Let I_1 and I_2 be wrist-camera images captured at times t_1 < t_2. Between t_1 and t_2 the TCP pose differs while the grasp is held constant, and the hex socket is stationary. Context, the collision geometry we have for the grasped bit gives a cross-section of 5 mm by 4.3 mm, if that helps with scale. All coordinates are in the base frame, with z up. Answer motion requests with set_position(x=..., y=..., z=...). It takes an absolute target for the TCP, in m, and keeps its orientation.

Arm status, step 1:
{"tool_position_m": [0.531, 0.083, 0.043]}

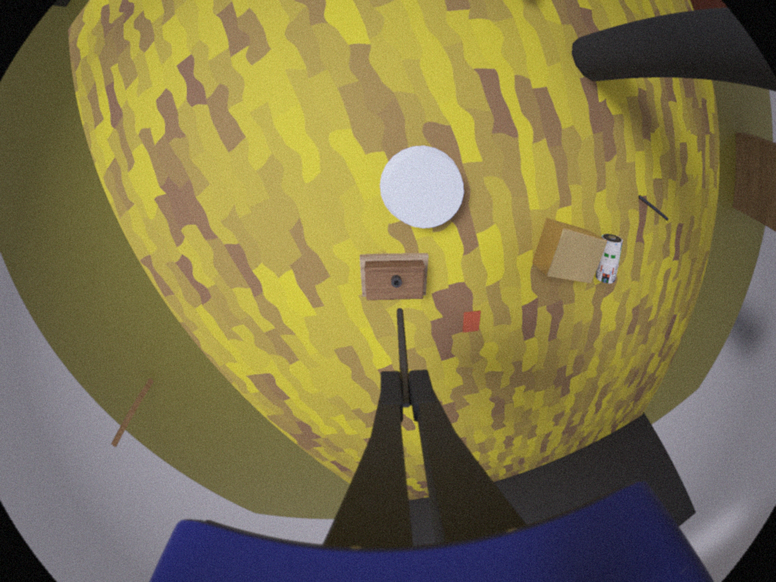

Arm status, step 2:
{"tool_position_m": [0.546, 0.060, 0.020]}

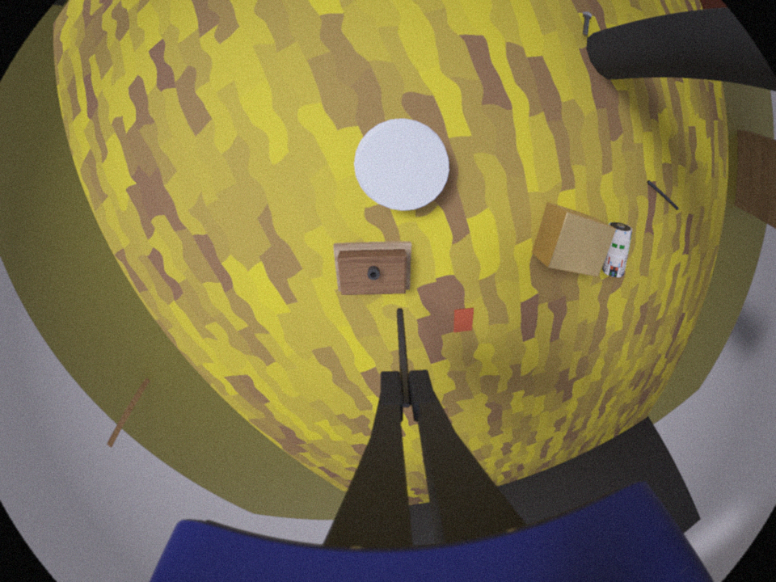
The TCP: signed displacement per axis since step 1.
[0.015, -0.023, -0.023]
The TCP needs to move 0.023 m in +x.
set_position(x=0.569, y=0.060, z=0.020)
